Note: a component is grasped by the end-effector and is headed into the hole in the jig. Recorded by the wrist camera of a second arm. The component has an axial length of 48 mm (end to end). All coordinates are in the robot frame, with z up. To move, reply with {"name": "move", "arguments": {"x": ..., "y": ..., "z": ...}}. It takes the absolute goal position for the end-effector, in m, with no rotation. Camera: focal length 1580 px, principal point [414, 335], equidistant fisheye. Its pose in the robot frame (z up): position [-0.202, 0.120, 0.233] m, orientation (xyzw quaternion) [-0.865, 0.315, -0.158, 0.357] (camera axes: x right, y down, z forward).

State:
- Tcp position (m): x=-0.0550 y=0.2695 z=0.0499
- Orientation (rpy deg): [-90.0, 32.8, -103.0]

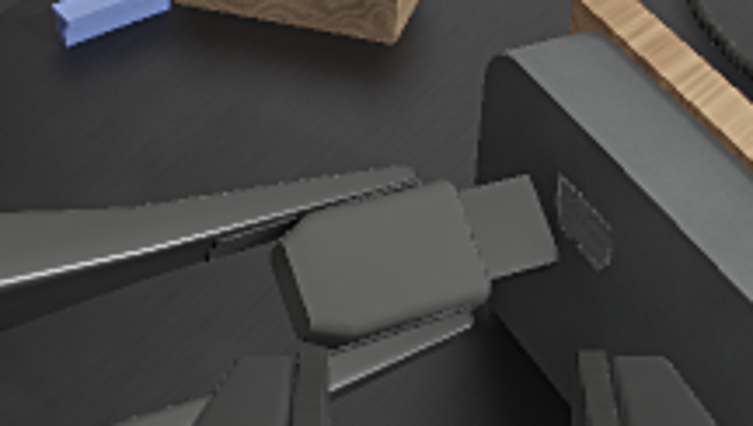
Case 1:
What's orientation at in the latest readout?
[-90.0, 32.8, -103.0]

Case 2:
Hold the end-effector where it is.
{"name": "move", "arguments": {"x": -0.0550, "y": 0.2695, "z": 0.0499}}
